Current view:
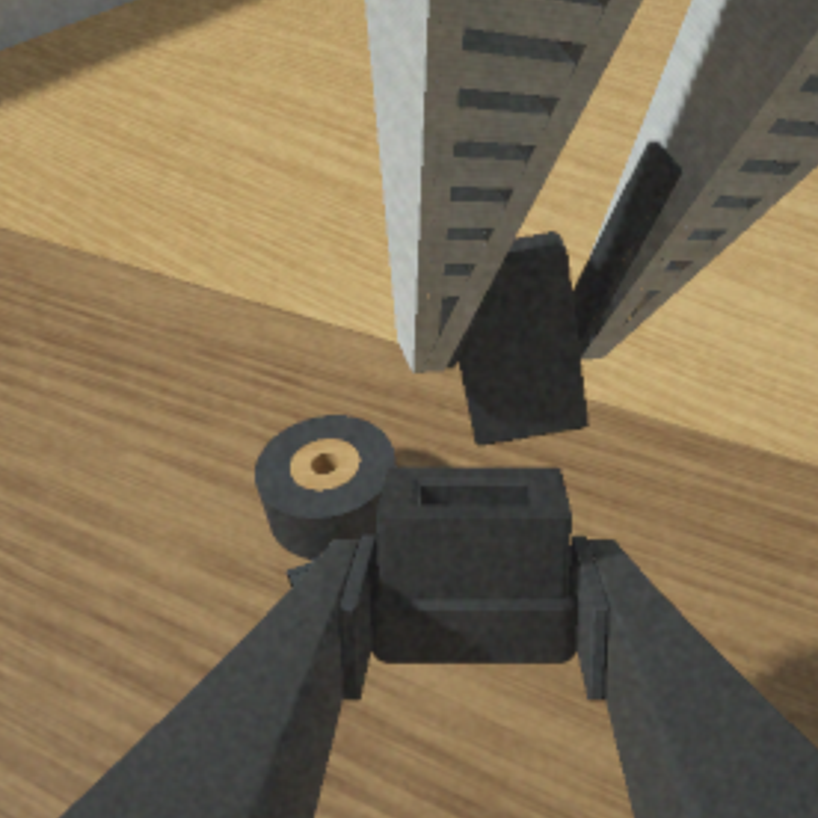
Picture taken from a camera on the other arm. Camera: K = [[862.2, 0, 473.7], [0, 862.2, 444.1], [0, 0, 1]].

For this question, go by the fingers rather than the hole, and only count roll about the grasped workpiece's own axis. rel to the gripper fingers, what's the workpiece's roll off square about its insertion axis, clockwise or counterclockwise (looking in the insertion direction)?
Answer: clockwise
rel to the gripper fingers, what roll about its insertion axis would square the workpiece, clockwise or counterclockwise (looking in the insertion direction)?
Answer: counterclockwise
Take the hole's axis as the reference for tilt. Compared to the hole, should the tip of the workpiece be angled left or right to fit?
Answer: Left.
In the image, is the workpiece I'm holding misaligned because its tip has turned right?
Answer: Yes
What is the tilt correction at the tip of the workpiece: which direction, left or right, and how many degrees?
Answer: Left, 9.6°
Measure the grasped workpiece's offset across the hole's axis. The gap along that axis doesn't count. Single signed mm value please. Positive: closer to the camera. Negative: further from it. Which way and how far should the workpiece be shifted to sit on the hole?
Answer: -2.0
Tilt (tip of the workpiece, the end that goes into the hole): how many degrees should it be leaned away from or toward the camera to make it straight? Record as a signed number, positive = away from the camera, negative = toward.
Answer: -9.3°
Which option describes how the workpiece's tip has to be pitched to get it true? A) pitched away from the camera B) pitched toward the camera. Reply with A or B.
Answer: B
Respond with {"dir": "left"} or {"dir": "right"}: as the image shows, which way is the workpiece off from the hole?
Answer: {"dir": "right"}
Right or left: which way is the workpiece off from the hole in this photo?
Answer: It's off to the right.
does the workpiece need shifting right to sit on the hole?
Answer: no
